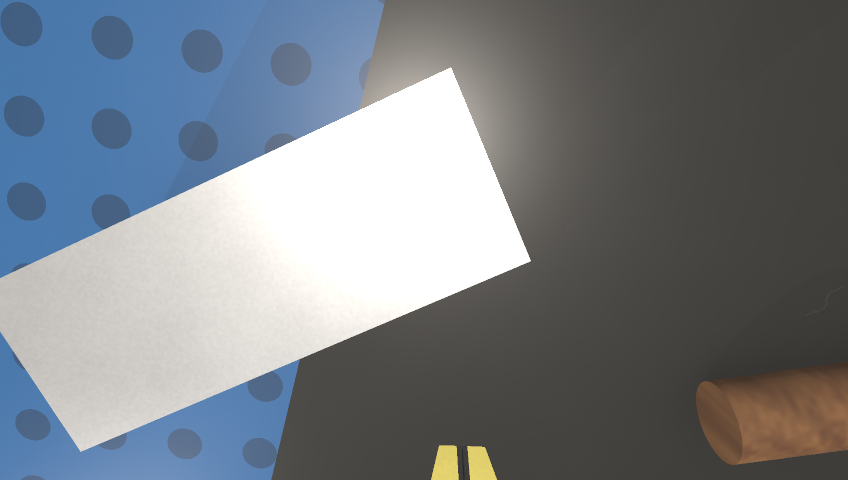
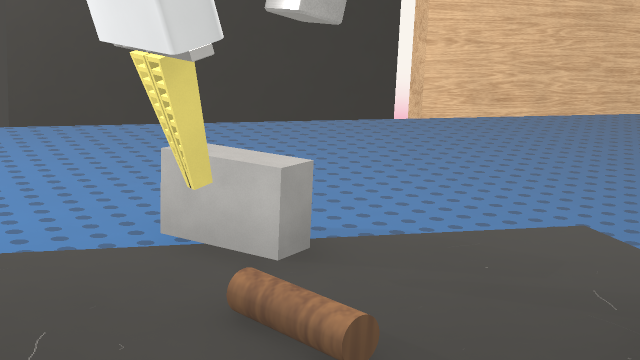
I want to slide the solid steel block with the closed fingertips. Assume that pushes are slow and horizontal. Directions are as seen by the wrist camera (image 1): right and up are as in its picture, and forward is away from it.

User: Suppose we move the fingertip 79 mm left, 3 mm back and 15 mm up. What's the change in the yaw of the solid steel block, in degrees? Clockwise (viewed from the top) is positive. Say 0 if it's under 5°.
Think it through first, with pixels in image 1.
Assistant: The push goes from [460, 464] to [77, 396].
In image 1, it goes mostly left.
The center of mass is at [292, 242]. Projected to the push's height, it's at [264, 264].
The push's line passes below the center of mass.
Pushing left, below the center of mass, turns it clockwise.
Answer: 13

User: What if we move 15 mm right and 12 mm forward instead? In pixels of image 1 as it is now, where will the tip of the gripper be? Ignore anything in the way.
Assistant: [519, 441]
